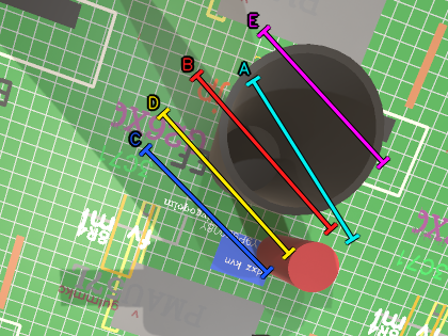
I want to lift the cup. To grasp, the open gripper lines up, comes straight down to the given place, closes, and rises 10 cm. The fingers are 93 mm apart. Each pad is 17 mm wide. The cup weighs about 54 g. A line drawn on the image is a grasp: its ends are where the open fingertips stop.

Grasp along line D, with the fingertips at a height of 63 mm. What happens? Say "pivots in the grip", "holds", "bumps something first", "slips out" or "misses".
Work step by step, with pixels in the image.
Open fingertips: [163, 113] and [288, 253]
Way in: clear.
The fingers overlap it by 22 mm from their tips.
They meet a corner or a slope.
That's too steep for friction to hold.
Answer: slips out
